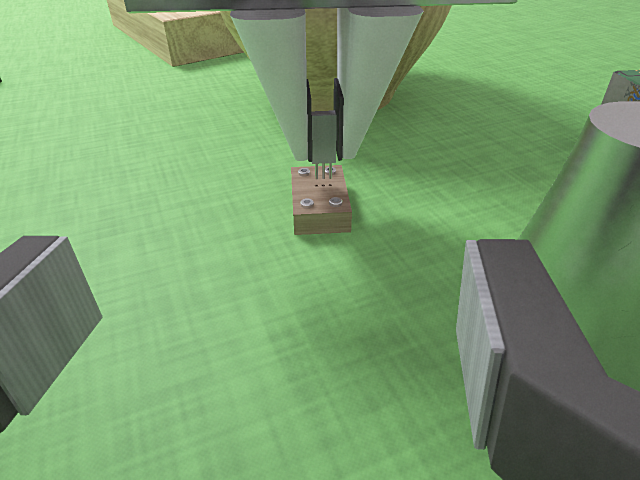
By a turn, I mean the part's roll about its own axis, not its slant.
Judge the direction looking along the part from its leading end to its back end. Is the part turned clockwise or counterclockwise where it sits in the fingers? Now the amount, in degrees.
0°
